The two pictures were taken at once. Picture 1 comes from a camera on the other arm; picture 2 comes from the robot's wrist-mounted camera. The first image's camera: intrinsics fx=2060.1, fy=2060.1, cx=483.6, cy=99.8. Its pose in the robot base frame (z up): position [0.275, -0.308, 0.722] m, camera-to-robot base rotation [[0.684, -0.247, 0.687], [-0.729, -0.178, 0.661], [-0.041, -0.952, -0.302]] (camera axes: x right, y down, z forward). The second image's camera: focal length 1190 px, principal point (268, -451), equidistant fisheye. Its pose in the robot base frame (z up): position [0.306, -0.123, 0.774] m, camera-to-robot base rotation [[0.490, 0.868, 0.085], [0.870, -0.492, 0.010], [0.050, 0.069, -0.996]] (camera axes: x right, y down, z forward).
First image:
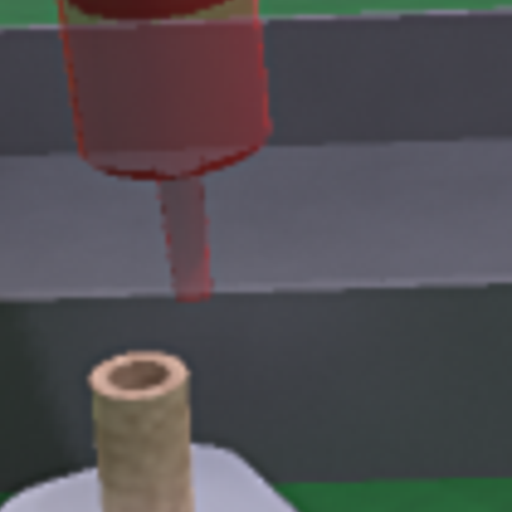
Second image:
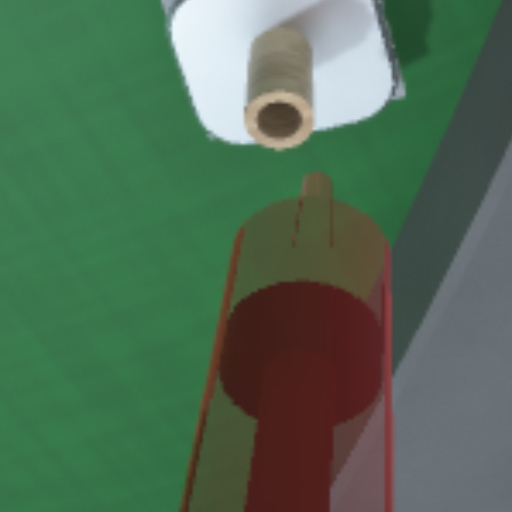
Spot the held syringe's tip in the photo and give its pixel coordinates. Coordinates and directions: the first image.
(193, 293)
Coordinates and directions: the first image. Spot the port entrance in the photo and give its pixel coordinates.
(139, 375)
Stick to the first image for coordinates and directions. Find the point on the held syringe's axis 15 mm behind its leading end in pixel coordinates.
(177, 158)
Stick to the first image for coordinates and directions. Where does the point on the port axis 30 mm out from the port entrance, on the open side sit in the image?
(118, 84)
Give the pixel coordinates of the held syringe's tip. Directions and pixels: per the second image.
(317, 183)
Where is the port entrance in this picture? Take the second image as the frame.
(279, 120)
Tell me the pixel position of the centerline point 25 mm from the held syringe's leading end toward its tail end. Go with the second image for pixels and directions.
(307, 297)
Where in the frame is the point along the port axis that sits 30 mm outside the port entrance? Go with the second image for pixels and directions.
(276, 262)
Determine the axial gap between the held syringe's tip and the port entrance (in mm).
5.4
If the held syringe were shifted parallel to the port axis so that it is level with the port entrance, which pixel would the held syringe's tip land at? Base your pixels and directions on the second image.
(316, 160)
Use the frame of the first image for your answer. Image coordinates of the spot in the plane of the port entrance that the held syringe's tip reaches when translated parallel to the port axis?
(196, 343)
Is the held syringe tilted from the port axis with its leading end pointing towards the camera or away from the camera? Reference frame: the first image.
away
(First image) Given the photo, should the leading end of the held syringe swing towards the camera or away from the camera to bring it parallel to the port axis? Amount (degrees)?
4 degrees towards
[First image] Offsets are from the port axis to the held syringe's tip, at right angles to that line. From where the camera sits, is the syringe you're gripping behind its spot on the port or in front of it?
Behind
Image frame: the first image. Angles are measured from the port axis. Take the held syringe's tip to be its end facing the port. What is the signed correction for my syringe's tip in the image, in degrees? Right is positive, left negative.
-3°
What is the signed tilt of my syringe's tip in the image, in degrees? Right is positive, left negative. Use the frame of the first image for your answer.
3°
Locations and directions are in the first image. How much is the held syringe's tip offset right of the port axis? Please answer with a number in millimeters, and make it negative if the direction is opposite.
+5.7
